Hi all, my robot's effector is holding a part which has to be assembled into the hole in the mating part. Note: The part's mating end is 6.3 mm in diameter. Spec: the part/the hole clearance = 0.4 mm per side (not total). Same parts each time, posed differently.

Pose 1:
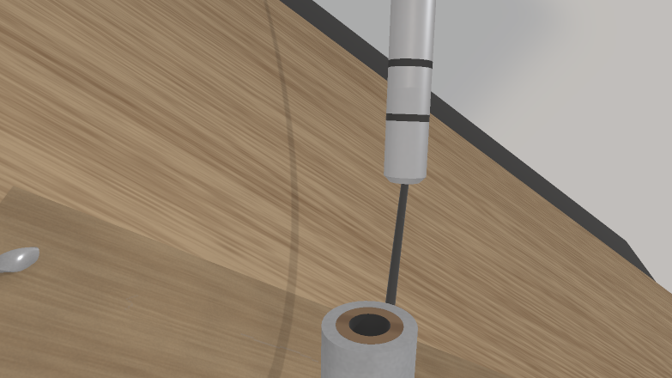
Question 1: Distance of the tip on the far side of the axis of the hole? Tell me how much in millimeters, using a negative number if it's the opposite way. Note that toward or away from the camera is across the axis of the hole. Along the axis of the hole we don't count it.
-2.0
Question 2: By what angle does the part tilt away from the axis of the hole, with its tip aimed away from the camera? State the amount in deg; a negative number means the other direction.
-7
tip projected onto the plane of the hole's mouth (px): [395, 332]
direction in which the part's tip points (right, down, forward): [-0.04, 0.98, 0.17]

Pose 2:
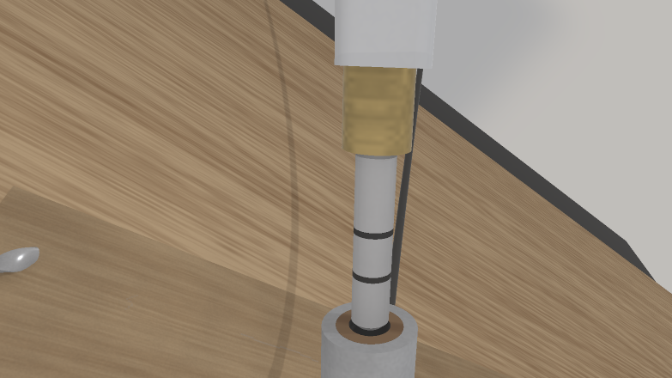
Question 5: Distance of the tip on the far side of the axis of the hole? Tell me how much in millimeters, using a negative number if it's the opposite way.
0.0
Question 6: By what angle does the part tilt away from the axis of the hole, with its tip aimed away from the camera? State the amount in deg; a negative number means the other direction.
0
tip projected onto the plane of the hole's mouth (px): [369, 324]
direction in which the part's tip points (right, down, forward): [-0.03, 0.96, 0.29]

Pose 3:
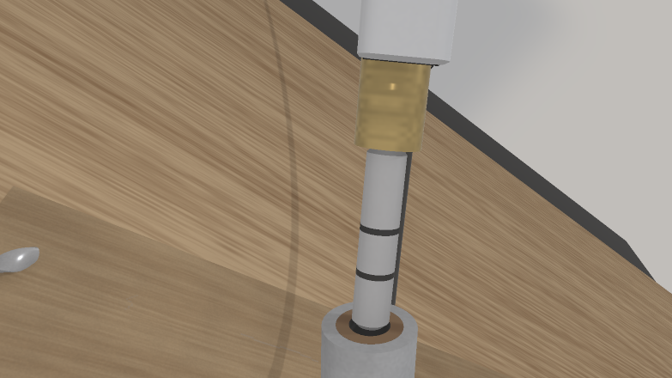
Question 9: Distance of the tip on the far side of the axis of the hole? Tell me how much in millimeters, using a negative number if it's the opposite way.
-0.4
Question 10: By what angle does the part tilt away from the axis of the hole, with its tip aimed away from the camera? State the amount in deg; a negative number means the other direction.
-5
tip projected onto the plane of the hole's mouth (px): [369, 325]
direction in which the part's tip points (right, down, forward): [-0.09, 0.97, 0.22]

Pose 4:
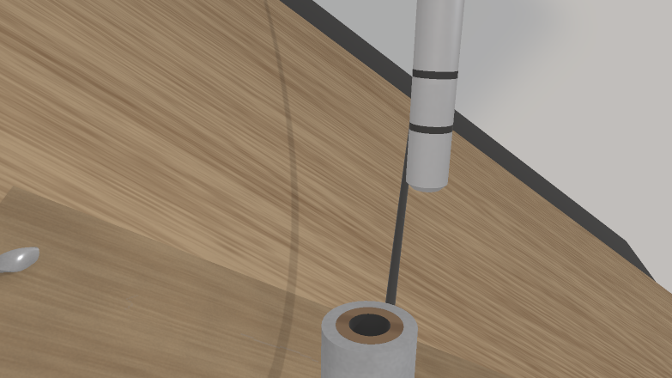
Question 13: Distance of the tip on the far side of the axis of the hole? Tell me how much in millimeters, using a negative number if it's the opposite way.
-0.4
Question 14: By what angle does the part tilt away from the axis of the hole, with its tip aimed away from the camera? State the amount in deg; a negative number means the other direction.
3
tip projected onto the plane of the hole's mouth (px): [416, 329]
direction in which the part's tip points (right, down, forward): [-0.03, 0.94, 0.34]

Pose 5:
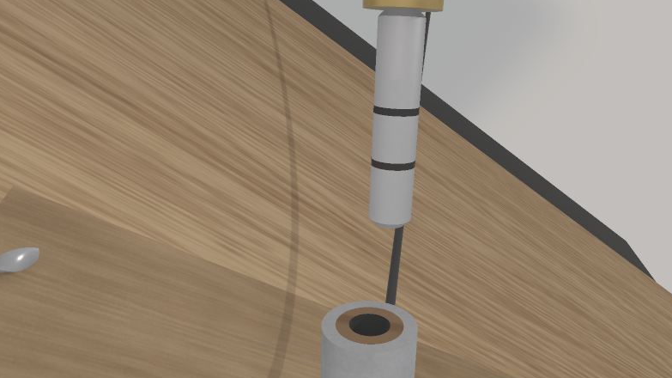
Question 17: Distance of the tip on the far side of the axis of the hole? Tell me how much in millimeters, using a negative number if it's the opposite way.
-3.5
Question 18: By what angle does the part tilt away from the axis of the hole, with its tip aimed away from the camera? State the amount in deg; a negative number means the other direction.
1
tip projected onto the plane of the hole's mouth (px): [383, 337]
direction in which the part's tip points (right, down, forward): [-0.04, 0.95, 0.32]
